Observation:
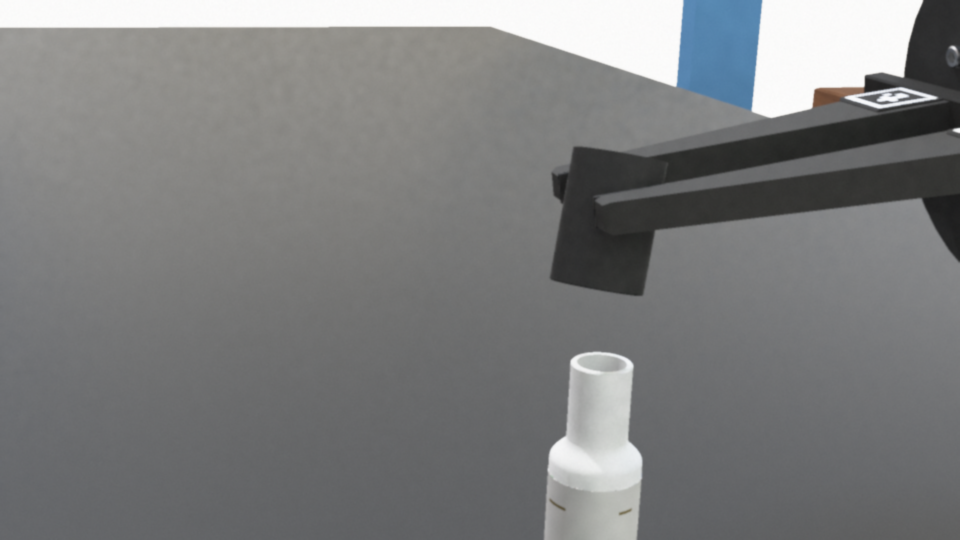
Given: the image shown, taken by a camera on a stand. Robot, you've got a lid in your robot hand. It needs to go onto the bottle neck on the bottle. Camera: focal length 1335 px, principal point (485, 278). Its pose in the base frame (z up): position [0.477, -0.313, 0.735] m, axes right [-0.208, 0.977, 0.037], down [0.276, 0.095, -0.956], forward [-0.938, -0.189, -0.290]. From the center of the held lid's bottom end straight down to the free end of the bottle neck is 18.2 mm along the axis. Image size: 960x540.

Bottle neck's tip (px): (602, 362)
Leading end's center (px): (596, 287)
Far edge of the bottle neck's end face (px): (602, 352)
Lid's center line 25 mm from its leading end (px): (618, 167)
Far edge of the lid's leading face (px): (595, 285)
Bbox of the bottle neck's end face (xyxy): [570, 352, 633, 374]
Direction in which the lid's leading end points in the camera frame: [-0.17, 0.98, 0.05]
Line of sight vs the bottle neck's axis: 70°
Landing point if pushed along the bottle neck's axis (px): (590, 370)

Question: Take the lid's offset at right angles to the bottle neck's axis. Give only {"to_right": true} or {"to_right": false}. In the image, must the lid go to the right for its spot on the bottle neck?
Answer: {"to_right": true}

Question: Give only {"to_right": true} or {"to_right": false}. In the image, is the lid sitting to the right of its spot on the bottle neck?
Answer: {"to_right": false}

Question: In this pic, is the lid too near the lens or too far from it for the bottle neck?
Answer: Too near

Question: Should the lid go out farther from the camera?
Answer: Yes

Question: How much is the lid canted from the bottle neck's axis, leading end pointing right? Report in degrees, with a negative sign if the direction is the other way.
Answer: -7

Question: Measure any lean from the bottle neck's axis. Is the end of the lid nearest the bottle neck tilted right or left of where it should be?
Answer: left

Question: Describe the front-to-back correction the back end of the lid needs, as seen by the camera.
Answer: Leaning toward the camera

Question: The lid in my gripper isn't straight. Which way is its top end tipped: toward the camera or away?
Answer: Away from the camera.

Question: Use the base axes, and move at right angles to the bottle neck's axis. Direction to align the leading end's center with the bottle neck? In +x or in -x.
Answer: -x

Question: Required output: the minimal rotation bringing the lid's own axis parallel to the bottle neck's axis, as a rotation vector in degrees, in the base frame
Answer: [5, 15, 0]

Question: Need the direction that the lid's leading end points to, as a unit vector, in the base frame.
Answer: [0.26, -0.09, -0.96]

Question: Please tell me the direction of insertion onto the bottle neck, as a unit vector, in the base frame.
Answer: [0.00, 0.00, -1.00]
